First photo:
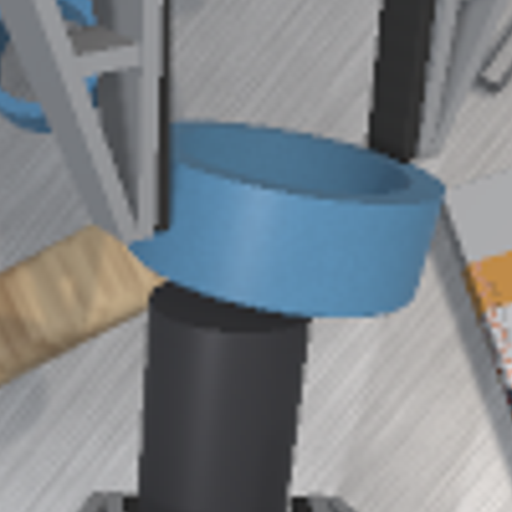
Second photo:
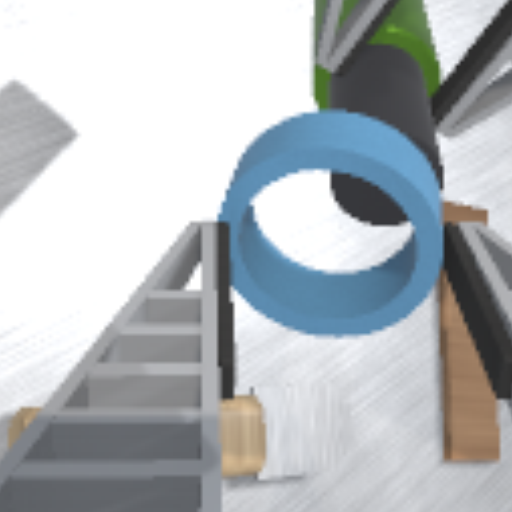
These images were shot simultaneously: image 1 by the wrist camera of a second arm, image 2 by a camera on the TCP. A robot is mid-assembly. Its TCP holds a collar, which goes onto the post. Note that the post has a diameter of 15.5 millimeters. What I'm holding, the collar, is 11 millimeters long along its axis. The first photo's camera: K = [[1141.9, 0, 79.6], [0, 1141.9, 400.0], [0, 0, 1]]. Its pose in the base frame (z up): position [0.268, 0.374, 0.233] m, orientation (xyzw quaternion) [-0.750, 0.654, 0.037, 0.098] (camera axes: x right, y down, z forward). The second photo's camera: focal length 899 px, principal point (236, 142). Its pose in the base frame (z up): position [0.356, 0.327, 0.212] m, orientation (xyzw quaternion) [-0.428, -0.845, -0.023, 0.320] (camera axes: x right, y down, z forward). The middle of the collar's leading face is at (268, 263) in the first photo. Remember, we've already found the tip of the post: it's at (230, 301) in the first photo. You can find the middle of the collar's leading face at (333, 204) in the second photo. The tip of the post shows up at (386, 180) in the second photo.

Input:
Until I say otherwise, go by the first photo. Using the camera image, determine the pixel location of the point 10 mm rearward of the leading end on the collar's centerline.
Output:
(290, 164)
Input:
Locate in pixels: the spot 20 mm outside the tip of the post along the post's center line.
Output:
(249, 87)
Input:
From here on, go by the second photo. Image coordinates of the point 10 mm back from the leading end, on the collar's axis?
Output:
(326, 245)
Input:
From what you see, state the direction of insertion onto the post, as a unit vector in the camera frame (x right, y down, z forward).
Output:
[0.08, -0.51, 0.85]
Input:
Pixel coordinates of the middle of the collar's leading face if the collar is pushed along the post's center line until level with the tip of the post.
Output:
(333, 197)
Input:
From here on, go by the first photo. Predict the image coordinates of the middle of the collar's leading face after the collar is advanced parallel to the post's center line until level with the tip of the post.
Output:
(266, 280)
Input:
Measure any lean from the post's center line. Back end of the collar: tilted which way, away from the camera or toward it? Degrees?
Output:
Away from the camera, 2°
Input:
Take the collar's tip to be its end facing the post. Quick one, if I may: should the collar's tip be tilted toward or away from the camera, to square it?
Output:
Away
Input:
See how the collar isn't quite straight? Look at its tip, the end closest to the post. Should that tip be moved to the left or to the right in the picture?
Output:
Right
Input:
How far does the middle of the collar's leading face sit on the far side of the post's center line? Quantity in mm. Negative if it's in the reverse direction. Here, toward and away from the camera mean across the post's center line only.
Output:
7
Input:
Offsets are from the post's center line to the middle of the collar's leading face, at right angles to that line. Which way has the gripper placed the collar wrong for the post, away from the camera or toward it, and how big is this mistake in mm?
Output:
Away from the camera, 7 mm.
